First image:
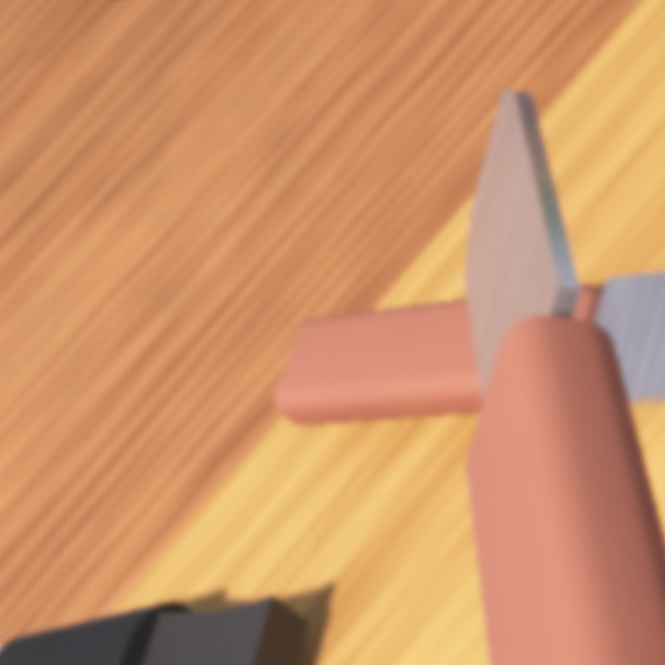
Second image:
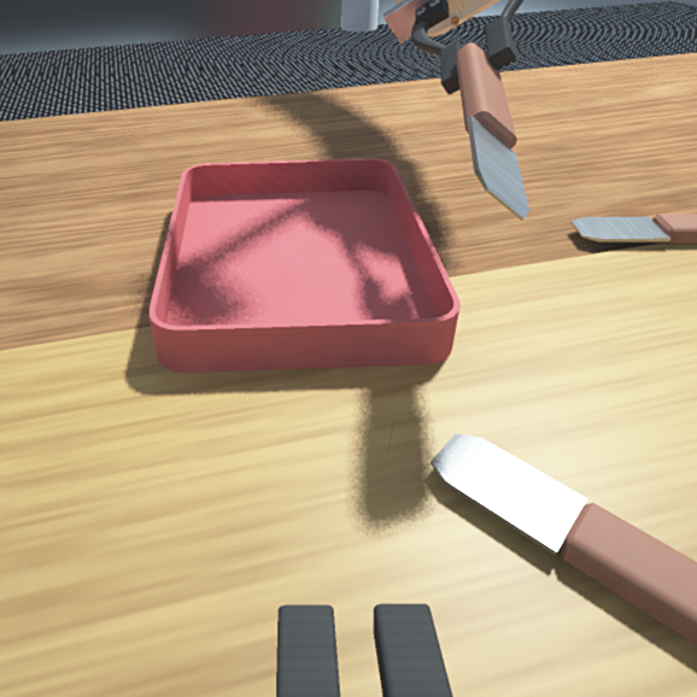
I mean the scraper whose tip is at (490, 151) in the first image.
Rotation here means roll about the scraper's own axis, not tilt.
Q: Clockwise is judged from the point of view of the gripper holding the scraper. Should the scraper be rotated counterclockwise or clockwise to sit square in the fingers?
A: Counterclockwise
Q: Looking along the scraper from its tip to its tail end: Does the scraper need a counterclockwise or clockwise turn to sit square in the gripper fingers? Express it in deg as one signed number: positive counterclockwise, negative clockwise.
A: -15.7
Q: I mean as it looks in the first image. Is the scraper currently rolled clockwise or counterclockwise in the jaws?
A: Clockwise
